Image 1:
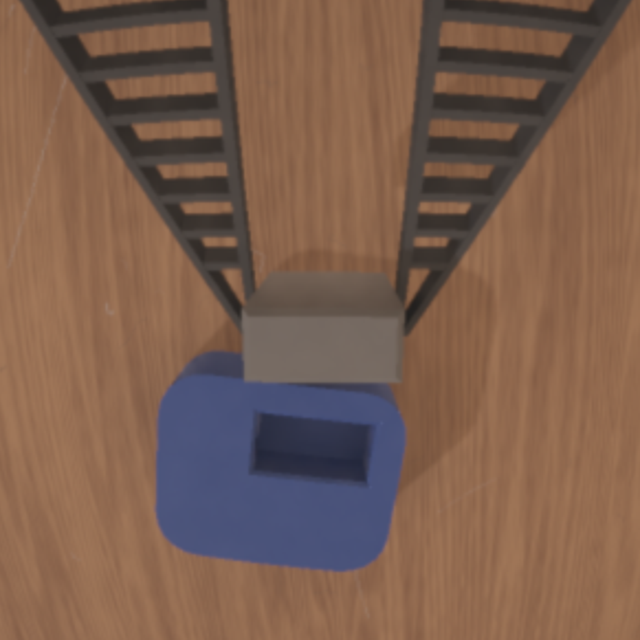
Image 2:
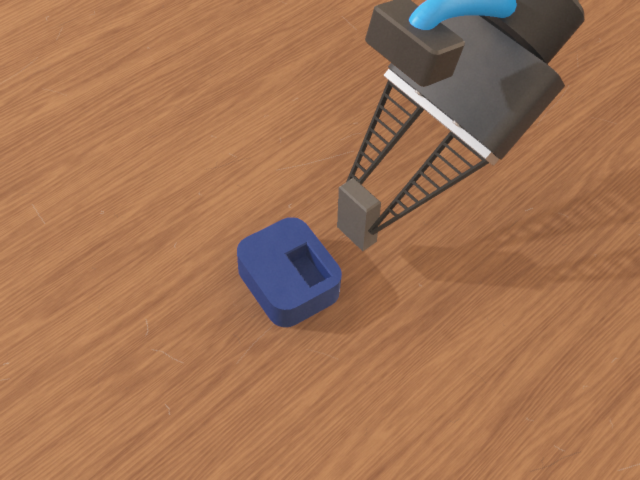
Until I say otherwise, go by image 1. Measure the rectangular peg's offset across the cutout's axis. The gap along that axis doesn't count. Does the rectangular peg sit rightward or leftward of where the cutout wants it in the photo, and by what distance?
Rightward, 3.9 mm
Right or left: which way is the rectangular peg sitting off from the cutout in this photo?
right
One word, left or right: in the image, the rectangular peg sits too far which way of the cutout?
right
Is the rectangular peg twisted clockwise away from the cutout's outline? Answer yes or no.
No
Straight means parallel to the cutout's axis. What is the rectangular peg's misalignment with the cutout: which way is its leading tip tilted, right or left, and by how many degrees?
Right, 1.9 degrees
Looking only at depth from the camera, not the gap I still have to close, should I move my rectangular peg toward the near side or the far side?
Toward the far side.
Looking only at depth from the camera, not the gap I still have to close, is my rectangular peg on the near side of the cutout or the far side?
It's on the near side.
